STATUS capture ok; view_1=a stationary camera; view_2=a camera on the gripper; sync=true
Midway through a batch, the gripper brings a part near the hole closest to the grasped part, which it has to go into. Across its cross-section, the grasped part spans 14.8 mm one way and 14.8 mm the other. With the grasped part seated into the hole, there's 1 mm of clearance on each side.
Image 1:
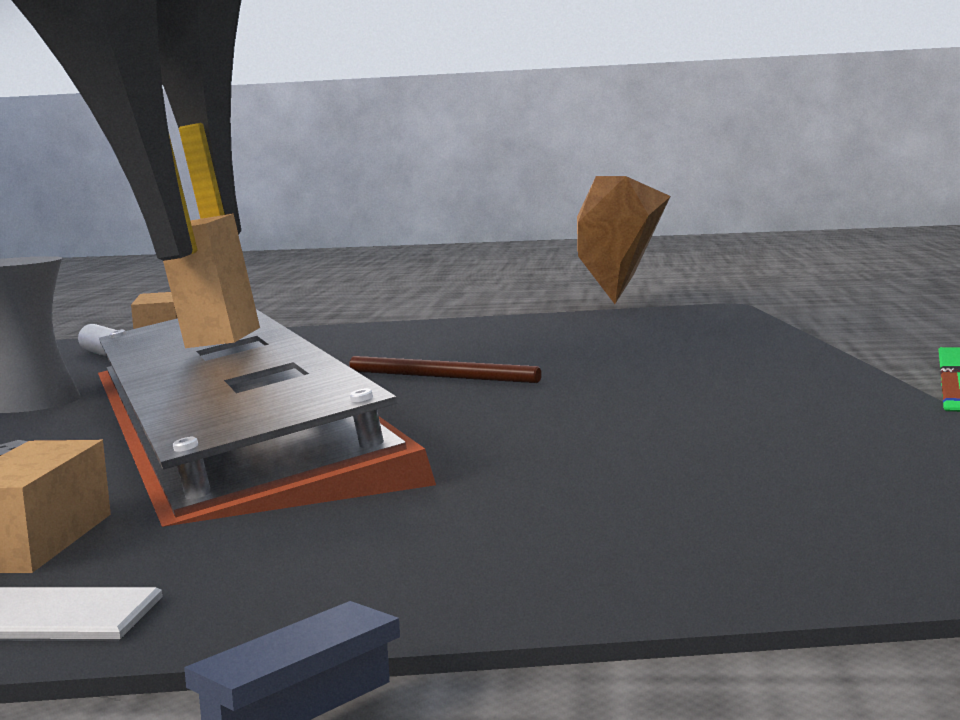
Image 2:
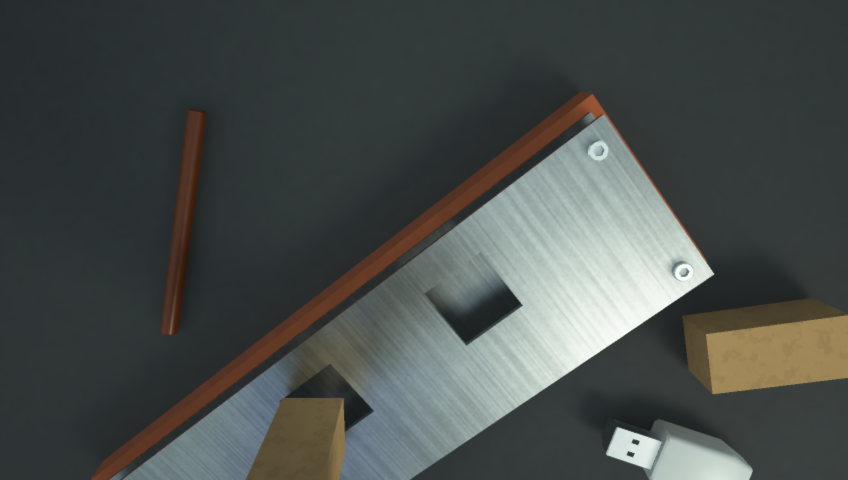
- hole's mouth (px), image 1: (231, 347)
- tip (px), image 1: (223, 337)
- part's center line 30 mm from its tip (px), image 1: (196, 227)
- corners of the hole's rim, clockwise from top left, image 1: (195, 351), (257, 335), (269, 344), (205, 360)
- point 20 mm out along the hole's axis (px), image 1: (214, 274)
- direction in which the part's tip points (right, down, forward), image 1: [0.18, 0.95, 0.24]
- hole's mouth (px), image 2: (326, 406)
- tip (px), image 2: (314, 424)
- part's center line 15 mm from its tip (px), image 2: (301, 464)
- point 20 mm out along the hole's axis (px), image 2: (311, 458)
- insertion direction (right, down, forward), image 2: [0.00, -0.27, 0.96]
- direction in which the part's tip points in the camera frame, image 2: [0.00, -0.27, 0.96]
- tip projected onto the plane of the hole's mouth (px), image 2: (316, 418)
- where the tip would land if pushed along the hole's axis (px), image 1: (225, 346)

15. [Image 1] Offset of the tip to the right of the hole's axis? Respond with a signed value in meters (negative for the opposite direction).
-0.0016

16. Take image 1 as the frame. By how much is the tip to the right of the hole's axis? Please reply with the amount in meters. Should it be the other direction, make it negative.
-0.0016

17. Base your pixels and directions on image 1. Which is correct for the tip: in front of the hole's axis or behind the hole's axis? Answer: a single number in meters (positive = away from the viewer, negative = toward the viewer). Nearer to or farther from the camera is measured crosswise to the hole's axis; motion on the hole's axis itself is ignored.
0.0043

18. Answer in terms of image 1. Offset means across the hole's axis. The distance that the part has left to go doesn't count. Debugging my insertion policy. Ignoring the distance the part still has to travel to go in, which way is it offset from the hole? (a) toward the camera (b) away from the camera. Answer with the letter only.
b

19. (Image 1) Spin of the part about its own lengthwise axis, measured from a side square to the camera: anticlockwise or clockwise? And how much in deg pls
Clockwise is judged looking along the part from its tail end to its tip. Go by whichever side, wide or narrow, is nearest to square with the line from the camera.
clockwise, 31 degrees
